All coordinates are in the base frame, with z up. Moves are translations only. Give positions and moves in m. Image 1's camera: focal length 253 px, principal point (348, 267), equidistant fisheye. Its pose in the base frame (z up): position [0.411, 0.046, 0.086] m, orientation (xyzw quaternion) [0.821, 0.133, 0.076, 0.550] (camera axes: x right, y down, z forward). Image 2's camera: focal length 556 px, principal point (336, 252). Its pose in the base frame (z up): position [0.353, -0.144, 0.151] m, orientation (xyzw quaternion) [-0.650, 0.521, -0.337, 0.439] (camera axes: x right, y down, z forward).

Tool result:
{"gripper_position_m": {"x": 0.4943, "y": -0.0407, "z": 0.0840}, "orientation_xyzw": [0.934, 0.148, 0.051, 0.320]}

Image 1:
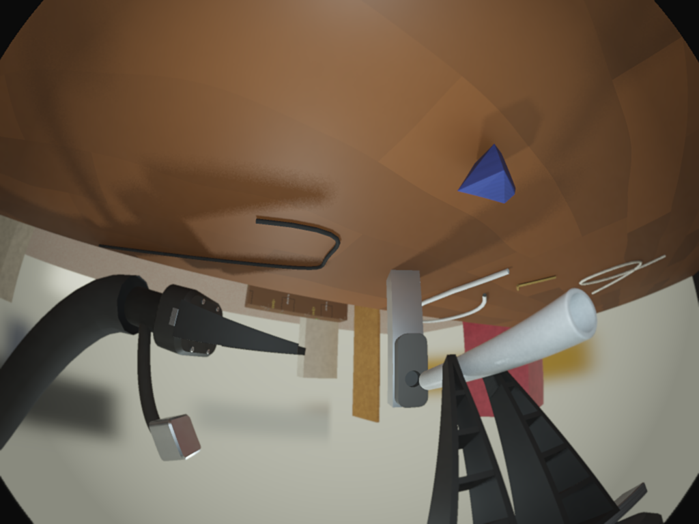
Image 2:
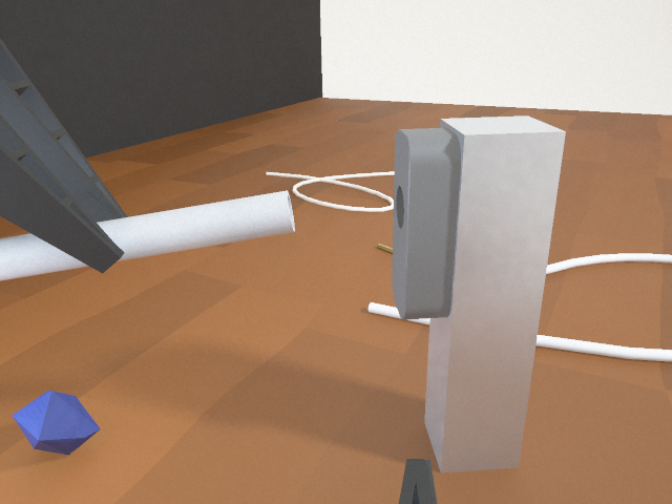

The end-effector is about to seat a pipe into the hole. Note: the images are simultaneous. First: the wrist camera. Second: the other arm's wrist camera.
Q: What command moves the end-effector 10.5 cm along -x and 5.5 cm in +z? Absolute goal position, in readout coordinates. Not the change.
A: {"x": 0.3893, "y": -0.0407, "z": 0.1390}
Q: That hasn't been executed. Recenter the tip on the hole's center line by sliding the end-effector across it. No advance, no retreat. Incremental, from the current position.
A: {"x": -0.0014, "y": -0.0004, "z": 0.0003}
